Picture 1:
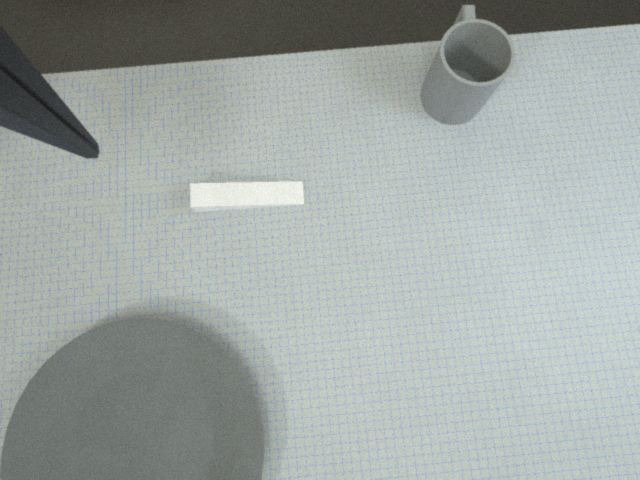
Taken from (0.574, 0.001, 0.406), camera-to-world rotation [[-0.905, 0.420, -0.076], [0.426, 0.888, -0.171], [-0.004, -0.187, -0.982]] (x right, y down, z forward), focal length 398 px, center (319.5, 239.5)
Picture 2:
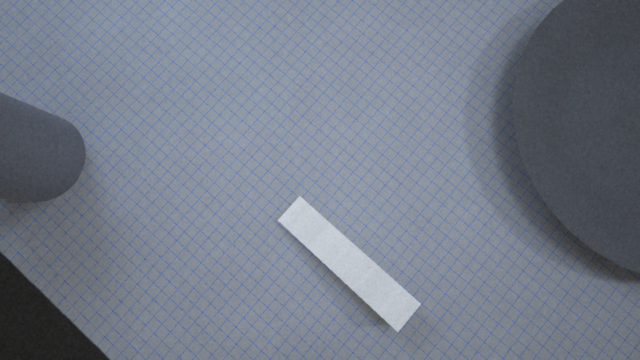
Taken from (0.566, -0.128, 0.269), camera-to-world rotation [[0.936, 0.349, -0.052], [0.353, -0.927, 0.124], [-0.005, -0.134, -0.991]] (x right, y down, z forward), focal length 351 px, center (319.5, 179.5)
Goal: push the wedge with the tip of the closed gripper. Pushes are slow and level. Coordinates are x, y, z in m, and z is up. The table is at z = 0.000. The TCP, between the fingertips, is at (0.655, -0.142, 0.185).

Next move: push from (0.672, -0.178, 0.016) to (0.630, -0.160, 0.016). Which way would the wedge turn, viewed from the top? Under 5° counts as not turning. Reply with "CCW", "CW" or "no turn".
no turn
